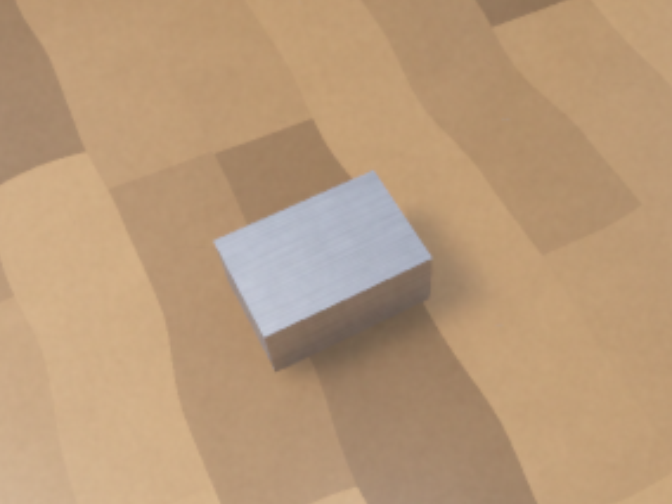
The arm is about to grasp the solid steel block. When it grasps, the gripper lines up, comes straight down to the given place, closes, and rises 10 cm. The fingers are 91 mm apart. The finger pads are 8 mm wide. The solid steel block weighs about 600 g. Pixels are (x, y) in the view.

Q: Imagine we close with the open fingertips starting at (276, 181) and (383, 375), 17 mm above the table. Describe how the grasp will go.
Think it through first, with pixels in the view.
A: Way in: clear.
The fingers overlap it by 11 mm from their tips.
Width at the pads: 43 mm
Once gripped, the pads press on it head-on.
Weight: about 600 g
Center of mass: (325, 270), 1 mm horizontally from the middle of where it's gripped
The pads can hold that.
Answer: It's held firmly, and lifts cleanly.
